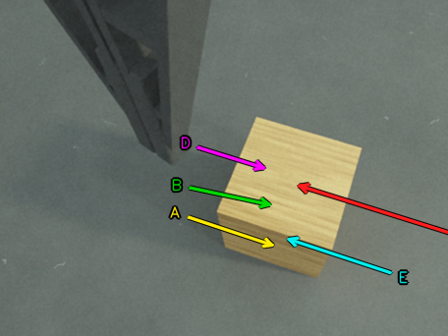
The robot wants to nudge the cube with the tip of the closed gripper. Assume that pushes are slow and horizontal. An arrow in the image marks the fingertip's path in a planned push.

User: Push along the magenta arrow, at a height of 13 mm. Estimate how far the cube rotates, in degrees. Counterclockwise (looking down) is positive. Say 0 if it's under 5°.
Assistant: -24
